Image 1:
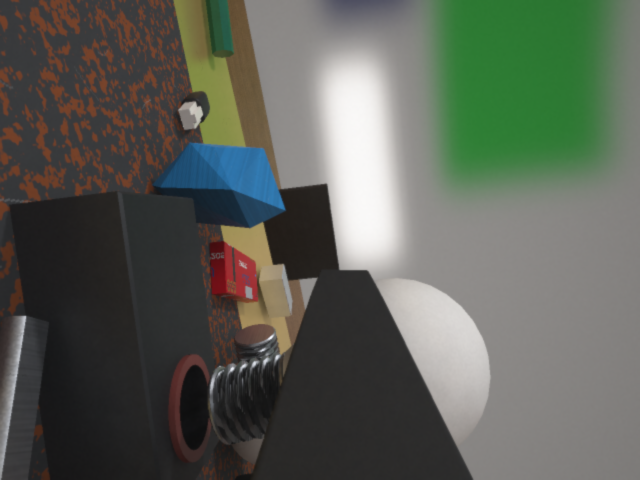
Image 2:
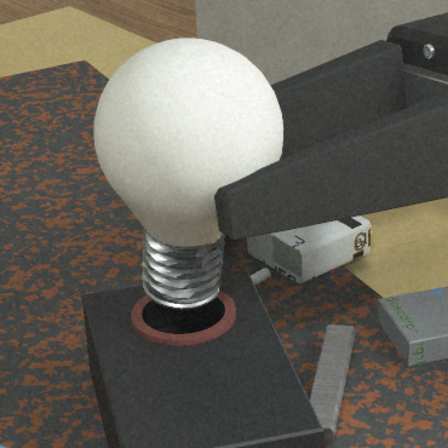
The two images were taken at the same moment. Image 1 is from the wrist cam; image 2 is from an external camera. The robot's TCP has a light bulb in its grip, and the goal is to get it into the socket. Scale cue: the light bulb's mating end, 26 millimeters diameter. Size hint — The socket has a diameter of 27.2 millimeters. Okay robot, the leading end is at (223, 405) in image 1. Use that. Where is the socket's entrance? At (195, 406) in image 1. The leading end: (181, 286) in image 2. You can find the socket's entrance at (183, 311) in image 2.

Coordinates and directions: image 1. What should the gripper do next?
Swing the light bulb's rear end 6.7° toward the bottom of the picture and 6.9° away from the viewer, pivoting on its leading end. Then slide it straight in.
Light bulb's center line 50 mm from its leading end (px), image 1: (367, 373)
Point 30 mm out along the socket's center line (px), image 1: (283, 398)
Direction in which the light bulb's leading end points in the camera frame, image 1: [-0.95, 0.26, 0.16]
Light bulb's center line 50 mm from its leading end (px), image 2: (188, 157)
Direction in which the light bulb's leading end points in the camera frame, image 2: [-0.13, 0.80, 0.58]
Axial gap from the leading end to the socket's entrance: 9 mm
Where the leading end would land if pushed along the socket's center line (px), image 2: (183, 310)
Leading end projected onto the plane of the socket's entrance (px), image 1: (196, 407)
